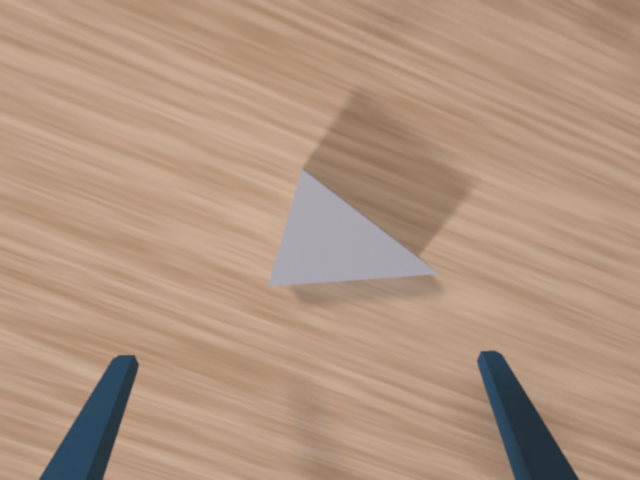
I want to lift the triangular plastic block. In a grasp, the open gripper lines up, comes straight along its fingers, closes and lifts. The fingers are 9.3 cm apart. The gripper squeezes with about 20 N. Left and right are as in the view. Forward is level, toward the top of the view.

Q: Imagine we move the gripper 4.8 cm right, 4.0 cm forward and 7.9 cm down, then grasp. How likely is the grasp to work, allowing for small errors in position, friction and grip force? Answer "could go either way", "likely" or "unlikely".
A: unlikely

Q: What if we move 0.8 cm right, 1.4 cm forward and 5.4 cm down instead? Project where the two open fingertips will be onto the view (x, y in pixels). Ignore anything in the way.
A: (209, 261) and (448, 260)

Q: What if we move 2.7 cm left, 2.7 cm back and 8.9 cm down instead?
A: (157, 328) and (350, 326)
